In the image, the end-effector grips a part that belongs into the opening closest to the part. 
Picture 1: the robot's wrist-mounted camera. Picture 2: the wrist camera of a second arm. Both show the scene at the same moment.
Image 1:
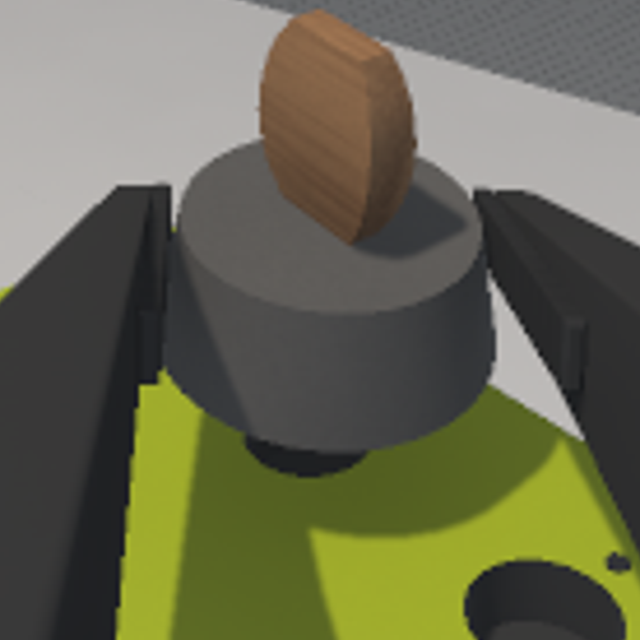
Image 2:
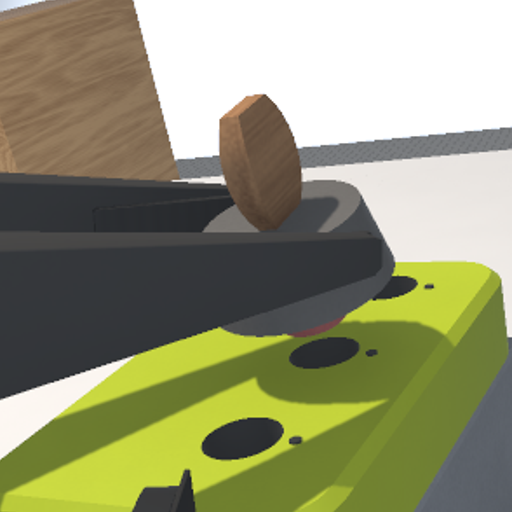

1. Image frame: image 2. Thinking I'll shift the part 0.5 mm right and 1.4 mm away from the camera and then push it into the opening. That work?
Not yet. Swing the part's upper end 6.1° right and 5.9° away from the camera, pivoting on its leading end. Then make that move, and slide it straight in.
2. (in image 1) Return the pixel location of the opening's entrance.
(307, 434)
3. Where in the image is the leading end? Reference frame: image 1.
(318, 377)
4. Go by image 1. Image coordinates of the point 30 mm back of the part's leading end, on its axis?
(335, 107)
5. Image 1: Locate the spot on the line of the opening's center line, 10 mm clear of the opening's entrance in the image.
(305, 346)
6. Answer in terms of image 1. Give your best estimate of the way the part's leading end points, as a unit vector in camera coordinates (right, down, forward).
[0.00, 0.89, 0.46]
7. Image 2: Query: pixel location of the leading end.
(314, 318)
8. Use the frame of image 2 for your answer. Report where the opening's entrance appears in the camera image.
(324, 352)
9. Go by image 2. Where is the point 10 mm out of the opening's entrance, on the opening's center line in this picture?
(313, 299)
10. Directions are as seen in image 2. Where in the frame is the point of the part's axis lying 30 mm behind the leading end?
(258, 150)
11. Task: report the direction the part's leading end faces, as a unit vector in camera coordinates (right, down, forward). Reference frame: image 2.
[0.23, 0.79, 0.56]
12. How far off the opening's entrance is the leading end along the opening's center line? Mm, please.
7.2 mm
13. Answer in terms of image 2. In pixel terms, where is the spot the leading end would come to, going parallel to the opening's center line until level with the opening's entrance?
(322, 356)
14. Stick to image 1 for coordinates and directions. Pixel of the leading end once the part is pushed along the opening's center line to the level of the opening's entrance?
(319, 440)
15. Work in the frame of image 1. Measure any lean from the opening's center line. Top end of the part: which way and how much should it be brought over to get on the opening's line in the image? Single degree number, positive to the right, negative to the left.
-3.4°
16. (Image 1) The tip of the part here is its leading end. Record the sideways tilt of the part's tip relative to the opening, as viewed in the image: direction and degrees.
Left, 3.4°
